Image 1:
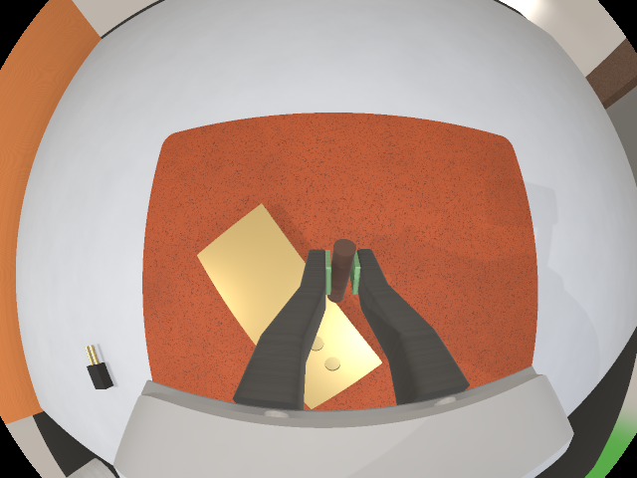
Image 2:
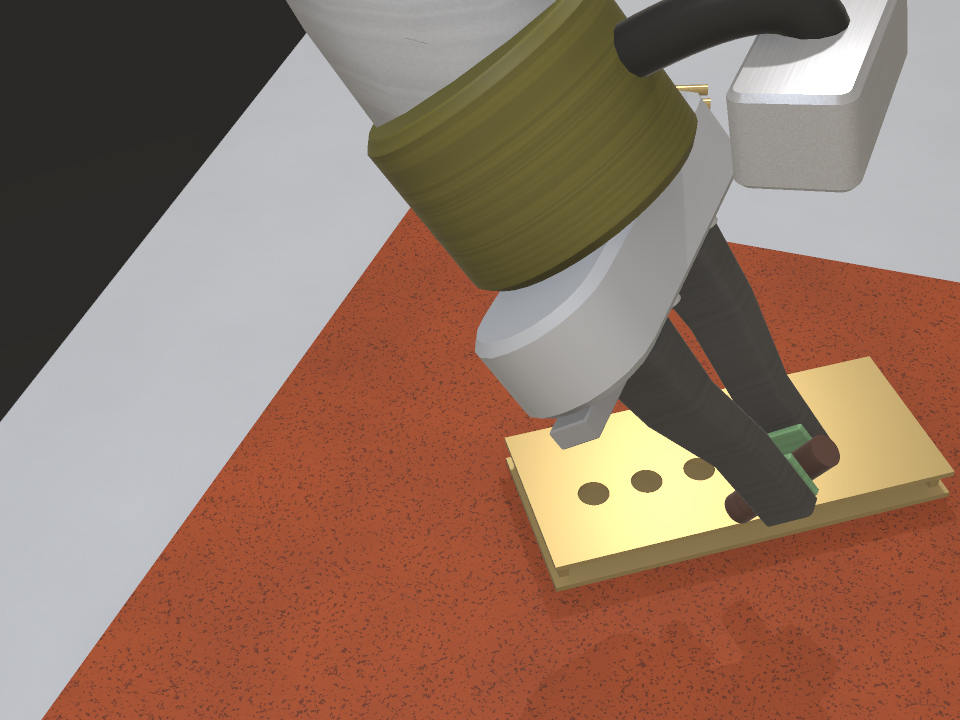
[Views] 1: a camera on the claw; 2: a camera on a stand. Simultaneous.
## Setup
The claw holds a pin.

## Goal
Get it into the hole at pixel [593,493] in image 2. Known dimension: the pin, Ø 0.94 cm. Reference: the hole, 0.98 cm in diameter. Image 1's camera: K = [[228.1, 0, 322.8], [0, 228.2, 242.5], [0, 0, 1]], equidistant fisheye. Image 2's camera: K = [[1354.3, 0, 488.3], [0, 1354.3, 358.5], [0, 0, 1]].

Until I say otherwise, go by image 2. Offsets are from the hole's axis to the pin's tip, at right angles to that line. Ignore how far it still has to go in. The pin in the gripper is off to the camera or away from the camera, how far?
To the camera, 12 mm.
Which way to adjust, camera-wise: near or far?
Far.
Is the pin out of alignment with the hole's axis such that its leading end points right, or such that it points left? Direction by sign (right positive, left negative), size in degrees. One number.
-31.5
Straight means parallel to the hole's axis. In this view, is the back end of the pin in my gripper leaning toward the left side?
No
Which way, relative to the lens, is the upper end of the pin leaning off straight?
Toward the lens
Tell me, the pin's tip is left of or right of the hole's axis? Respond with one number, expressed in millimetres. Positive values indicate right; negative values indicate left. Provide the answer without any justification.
43
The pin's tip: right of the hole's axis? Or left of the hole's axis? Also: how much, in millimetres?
right, 43 mm
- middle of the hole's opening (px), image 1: (332, 364)
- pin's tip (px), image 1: (335, 295)
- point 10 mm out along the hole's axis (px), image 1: (333, 370)
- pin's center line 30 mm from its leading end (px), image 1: (342, 261)
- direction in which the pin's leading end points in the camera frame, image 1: [-0.05, 0.67, 0.74]
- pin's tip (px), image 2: (738, 508)
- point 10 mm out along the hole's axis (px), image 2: (593, 470)
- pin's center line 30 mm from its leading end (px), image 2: (802, 465)
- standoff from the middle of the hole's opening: 11 mm
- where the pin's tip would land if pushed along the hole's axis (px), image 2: (735, 532)
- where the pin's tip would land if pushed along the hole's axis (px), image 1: (334, 293)
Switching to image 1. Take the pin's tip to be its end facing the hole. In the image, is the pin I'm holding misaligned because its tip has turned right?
No
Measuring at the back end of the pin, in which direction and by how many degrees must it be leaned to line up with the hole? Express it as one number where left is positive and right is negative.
+3.0°
